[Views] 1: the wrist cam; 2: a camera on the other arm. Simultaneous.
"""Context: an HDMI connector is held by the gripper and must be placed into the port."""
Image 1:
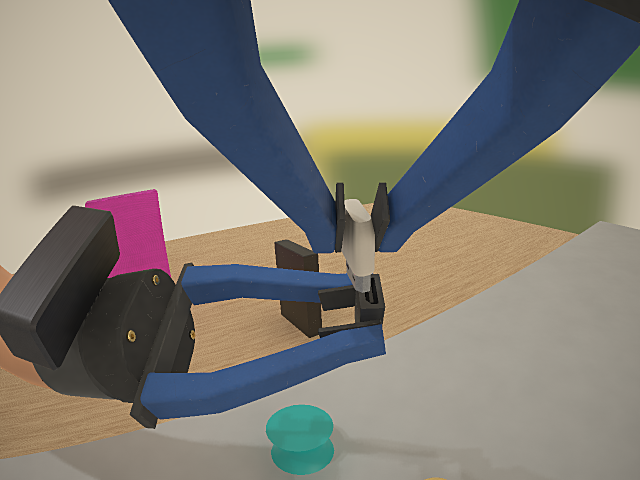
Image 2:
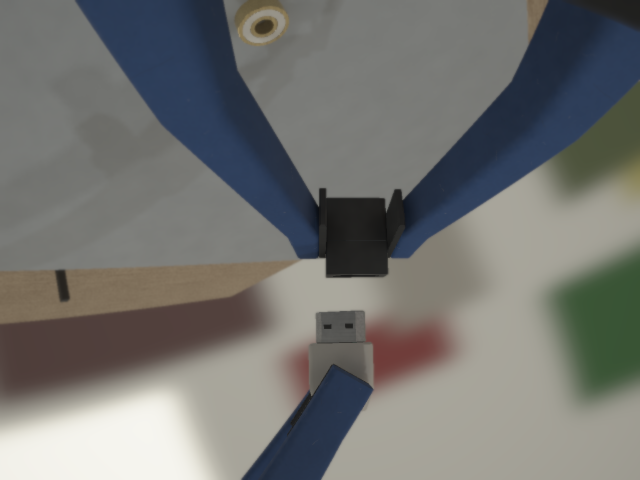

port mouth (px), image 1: [370, 290]
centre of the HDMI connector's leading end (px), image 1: [356, 279]
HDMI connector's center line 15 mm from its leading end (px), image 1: [356, 245]
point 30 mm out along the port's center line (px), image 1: [376, 226]
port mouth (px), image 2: [356, 276]
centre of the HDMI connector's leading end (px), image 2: [339, 311]
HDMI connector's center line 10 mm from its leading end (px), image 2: [340, 346]
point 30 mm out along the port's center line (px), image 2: [356, 373]
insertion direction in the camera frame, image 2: [0.00, -0.98, 0.22]
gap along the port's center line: 11.0 mm
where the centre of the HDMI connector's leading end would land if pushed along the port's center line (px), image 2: [339, 273]
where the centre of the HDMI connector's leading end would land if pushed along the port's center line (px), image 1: [355, 301]

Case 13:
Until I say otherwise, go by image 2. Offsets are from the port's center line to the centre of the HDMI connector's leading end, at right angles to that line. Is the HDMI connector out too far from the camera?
No

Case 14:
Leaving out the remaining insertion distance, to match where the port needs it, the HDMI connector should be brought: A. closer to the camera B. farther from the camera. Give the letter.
B

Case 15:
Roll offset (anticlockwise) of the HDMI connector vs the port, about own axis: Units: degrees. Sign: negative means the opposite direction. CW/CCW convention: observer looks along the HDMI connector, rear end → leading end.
15

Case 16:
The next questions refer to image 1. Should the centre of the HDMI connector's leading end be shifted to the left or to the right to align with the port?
right

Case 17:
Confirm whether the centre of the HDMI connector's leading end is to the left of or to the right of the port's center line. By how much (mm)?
5.3 mm left
